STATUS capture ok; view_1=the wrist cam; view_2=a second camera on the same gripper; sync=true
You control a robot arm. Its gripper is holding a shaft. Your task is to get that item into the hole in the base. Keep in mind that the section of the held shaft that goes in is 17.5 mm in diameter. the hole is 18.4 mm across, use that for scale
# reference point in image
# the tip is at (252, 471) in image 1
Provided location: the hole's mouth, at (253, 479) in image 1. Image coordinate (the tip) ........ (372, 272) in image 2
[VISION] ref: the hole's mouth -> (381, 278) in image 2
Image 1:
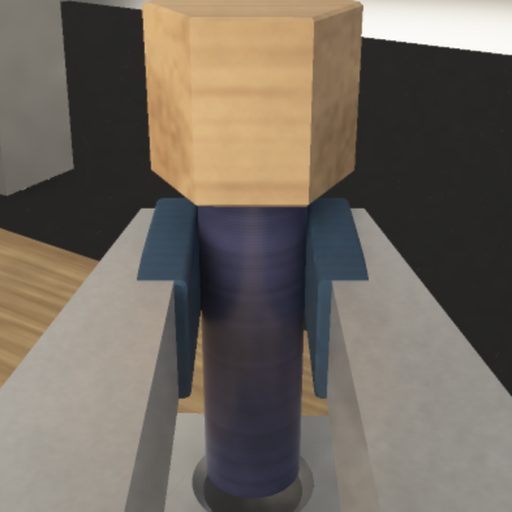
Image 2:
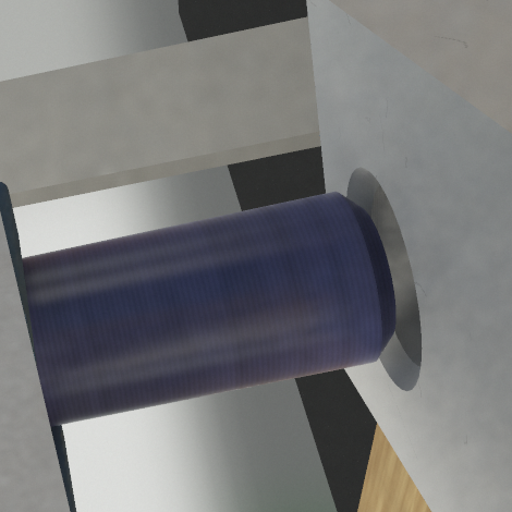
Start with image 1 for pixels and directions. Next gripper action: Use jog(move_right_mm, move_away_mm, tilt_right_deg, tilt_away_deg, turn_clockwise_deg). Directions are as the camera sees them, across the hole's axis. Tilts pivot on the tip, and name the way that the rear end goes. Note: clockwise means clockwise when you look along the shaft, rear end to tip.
jog(0.1, -1.8, 1, 0, 0)
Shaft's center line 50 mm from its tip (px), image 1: (252, 228)
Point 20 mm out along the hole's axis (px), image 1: (254, 389)
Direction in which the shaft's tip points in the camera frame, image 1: [0.00, 0.92, 0.39]
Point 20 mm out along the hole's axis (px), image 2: (179, 317)
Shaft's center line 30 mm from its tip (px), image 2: (77, 333)
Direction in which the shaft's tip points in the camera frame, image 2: [0.97, -0.21, -0.09]
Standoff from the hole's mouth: 0 mm
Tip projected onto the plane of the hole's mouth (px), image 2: (375, 272)
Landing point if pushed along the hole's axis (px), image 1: (252, 472)
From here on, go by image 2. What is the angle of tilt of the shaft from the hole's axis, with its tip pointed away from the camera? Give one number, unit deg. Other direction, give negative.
-0.3
